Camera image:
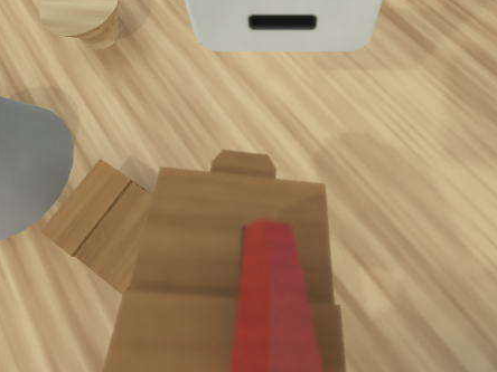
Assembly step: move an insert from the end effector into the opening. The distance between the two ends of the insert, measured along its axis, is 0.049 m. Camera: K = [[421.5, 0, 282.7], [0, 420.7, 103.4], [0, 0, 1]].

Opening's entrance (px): [282, 22]
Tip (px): [244, 155]
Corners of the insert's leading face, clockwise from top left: [222, 149], [268, 154], [266, 161], [221, 156]
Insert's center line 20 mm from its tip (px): [237, 241]
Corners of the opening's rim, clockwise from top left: [249, 16], [315, 16], [313, 28], [251, 28]
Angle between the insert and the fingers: 17 degrees
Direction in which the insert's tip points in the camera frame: [0.01, -0.71, 0.70]
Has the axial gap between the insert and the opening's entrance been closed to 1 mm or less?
No
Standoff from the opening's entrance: 30.2 mm
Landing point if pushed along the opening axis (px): [249, 42]
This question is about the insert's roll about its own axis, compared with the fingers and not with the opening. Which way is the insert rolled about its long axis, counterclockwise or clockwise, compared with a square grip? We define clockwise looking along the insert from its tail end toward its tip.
Counterclockwise
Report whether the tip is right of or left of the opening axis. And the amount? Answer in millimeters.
7.8 mm left
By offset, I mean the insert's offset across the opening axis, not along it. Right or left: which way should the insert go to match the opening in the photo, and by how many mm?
Right, 7.8 mm
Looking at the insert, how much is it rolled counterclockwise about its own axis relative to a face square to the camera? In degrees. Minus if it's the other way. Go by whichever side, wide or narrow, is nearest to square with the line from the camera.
-3
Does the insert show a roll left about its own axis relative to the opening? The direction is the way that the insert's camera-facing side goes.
No
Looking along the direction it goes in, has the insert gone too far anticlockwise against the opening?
No
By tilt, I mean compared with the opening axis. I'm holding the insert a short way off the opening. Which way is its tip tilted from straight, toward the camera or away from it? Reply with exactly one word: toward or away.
away
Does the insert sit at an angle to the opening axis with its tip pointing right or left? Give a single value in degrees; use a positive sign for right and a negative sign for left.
+1
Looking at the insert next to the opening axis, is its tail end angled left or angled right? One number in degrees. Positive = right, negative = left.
-1
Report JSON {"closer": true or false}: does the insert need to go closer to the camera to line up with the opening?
{"closer": true}
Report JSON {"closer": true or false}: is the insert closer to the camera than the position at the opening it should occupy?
{"closer": false}
